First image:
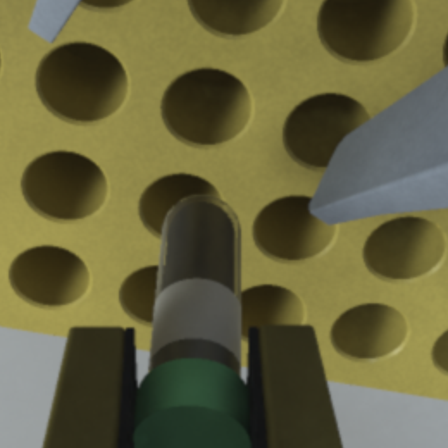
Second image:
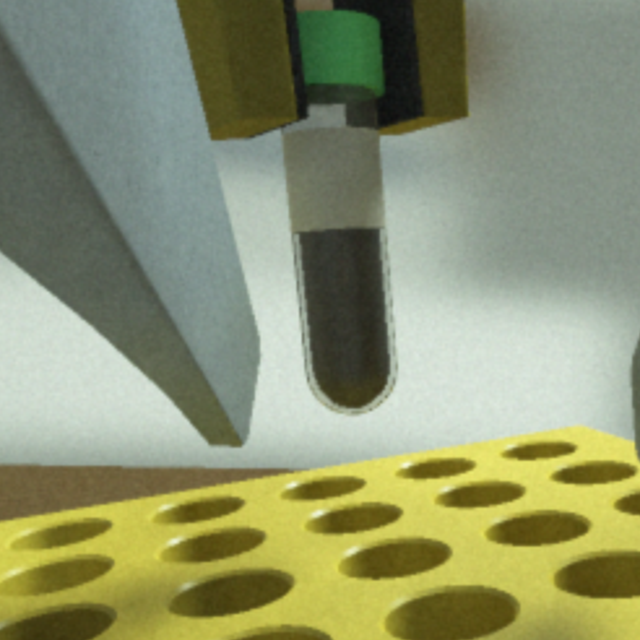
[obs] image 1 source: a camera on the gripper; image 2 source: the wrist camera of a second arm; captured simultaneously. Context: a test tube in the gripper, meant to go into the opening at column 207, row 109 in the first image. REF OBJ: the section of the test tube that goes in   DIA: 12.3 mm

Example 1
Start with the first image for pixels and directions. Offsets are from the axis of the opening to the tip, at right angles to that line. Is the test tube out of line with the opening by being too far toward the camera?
No
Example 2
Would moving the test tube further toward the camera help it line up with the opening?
Yes
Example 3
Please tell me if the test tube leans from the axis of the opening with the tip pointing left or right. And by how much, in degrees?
Right, 1.2 degrees
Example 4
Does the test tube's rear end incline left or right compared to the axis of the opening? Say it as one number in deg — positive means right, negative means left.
-1.2
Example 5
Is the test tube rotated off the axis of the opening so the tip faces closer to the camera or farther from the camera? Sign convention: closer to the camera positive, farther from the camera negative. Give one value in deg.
+0.6
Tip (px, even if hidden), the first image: (202, 211)
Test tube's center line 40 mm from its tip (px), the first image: (193, 391)
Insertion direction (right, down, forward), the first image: [0.01, -0.64, 0.77]
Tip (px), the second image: (355, 413)
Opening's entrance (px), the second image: (392, 557)
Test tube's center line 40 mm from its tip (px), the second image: (327, 105)
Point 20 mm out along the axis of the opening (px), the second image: (377, 408)
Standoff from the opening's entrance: 18 mm
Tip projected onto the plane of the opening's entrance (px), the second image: (369, 542)
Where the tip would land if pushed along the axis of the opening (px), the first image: (203, 149)
